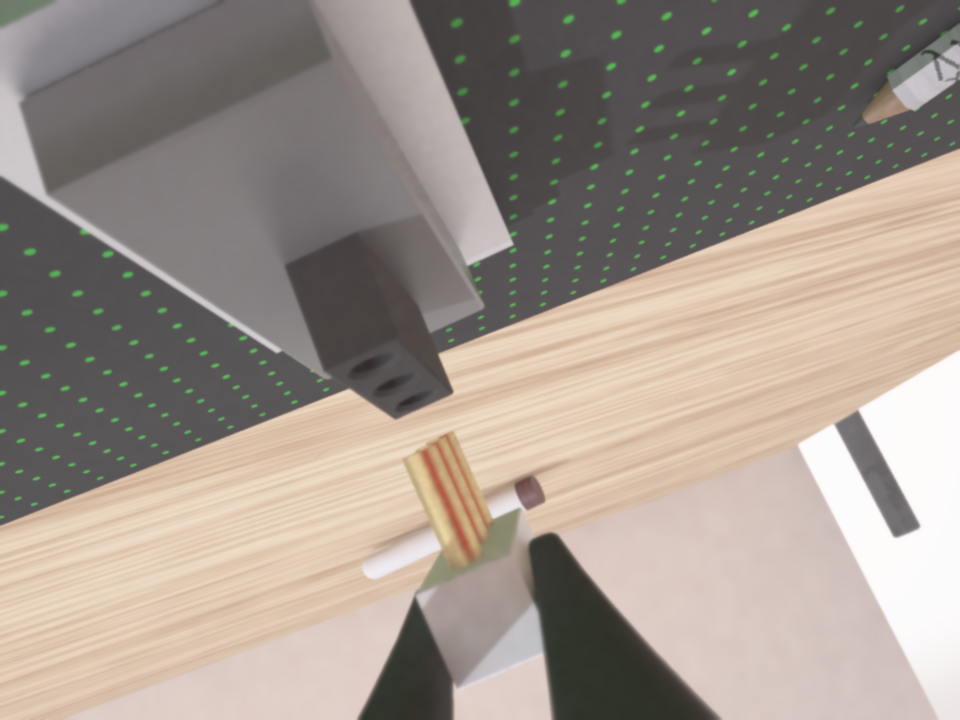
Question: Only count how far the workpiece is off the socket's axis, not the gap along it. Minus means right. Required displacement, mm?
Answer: 1.3 mm
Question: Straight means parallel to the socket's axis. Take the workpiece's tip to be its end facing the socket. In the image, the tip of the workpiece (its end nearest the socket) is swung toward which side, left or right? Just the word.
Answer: left
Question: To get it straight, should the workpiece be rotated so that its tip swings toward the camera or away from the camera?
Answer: Away from the camera
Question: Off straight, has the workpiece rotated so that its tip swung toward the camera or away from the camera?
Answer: Toward the camera
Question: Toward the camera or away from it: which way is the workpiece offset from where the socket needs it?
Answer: Toward
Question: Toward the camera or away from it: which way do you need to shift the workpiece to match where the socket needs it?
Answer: Away
